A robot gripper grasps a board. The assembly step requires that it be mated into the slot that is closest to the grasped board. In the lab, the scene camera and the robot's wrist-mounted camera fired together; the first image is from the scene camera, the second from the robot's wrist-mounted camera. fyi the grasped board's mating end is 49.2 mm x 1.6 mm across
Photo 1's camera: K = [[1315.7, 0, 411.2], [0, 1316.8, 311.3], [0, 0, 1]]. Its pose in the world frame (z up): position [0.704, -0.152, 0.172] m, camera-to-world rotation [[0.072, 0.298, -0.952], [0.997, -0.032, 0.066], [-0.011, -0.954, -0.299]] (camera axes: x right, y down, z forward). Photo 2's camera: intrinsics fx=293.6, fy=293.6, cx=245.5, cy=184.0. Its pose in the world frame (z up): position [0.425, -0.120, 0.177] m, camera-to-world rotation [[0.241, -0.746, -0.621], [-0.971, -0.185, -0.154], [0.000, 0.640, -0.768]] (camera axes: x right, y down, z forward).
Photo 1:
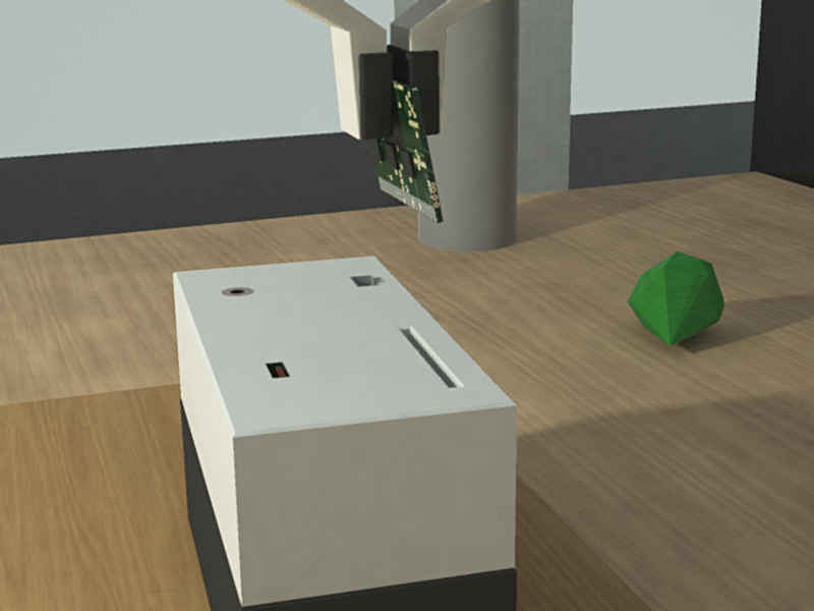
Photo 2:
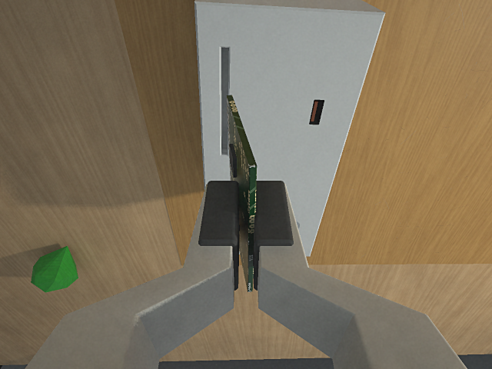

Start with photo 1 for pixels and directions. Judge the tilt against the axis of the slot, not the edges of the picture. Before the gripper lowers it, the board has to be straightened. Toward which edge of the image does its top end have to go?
Right

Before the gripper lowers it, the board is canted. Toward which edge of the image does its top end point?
Left

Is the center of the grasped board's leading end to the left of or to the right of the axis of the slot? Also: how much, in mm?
Left, 4.7 mm

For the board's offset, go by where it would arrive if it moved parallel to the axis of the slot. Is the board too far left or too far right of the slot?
left

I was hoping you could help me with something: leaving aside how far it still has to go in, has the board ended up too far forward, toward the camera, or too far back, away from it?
forward

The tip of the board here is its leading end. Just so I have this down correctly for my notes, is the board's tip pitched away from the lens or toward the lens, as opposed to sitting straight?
Away

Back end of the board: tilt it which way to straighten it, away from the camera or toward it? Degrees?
Away from the camera, 2°

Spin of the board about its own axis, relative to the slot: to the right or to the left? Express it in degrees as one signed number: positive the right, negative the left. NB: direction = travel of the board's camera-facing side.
3

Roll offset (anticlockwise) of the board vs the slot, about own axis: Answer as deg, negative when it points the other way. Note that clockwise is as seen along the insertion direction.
3
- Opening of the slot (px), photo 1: (428, 354)
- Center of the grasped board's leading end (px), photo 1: (409, 204)
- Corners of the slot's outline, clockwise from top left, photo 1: (399, 327), (410, 326), (461, 385), (450, 387)
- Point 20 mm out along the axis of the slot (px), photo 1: (428, 284)
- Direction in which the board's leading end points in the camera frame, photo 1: [0.19, 0.93, 0.32]
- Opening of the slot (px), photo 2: (224, 108)
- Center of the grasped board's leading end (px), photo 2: (231, 164)
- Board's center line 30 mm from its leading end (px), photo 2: (248, 232)
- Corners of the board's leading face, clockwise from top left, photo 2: (226, 96), (232, 96), (235, 212), (231, 213)
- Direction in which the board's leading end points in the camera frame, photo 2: [-0.18, -0.65, 0.74]
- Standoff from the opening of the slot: 42.0 mm
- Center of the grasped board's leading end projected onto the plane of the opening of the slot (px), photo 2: (235, 109)
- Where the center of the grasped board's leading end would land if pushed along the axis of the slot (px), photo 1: (411, 356)
